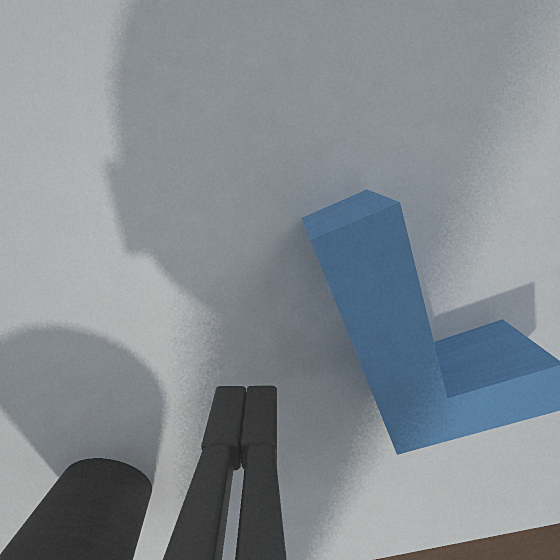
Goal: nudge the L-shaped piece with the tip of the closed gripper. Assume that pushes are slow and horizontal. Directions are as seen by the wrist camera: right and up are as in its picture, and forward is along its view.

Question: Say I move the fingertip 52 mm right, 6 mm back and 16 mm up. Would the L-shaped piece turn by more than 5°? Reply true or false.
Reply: false
